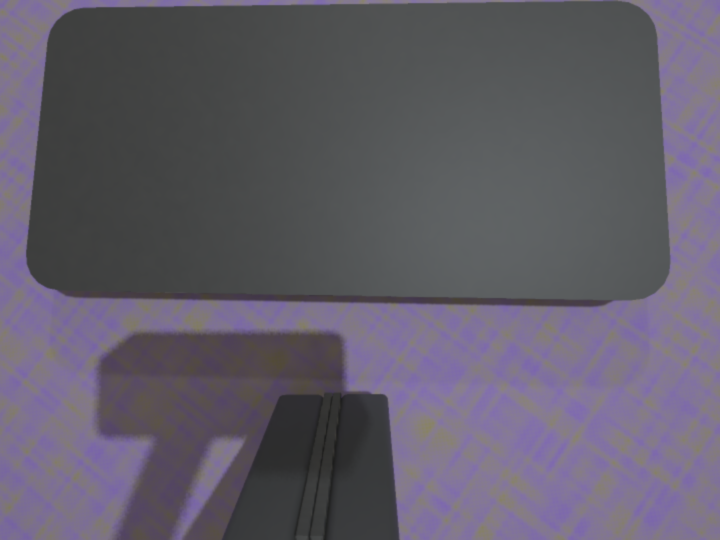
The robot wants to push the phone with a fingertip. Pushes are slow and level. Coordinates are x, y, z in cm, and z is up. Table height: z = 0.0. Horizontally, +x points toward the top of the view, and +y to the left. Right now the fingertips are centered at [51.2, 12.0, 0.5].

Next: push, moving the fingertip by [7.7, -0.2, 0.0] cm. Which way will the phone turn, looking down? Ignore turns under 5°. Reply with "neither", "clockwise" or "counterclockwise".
neither

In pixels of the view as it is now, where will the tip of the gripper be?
[342, 136]

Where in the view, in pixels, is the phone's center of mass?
[341, 152]
